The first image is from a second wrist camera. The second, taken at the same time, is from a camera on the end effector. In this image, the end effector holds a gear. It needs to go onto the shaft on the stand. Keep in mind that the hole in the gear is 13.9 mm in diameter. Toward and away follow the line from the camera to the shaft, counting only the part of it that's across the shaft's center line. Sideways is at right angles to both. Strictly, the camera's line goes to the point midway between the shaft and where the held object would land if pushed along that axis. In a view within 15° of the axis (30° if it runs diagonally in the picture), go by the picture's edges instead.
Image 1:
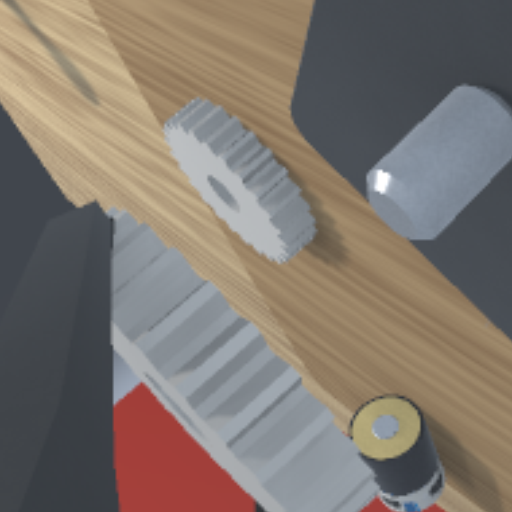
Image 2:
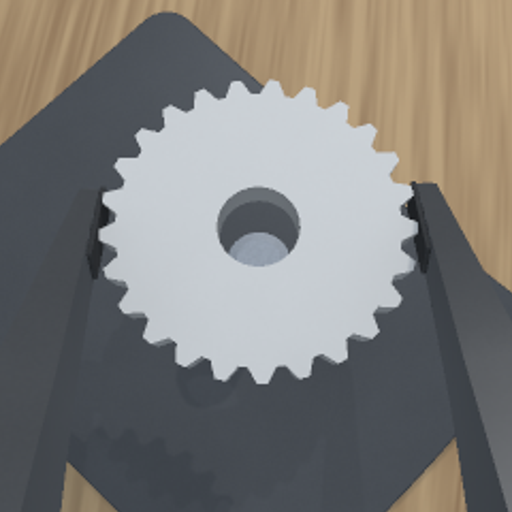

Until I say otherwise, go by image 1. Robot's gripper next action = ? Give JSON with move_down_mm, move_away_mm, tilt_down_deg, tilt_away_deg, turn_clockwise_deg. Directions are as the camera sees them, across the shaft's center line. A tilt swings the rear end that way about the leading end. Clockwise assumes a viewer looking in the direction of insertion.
{"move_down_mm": 0.0, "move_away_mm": 0.0, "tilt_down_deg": 0, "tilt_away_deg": 0, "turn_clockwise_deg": 0}
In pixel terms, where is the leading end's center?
(239, 356)
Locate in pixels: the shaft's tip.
(391, 214)
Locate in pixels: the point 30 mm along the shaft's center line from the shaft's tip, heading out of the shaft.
(238, 356)
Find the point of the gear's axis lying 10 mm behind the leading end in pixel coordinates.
(183, 404)
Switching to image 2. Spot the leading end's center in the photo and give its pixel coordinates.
(258, 237)
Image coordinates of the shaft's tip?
(258, 260)
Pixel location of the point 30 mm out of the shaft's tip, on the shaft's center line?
(258, 237)
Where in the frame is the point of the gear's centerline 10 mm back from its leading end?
(258, 227)
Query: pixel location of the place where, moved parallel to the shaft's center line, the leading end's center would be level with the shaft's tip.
(259, 260)
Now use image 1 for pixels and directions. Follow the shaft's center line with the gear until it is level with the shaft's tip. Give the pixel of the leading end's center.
(391, 214)
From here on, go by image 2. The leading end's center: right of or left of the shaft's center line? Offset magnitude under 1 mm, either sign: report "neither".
neither
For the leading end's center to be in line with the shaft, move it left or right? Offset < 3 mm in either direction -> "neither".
neither
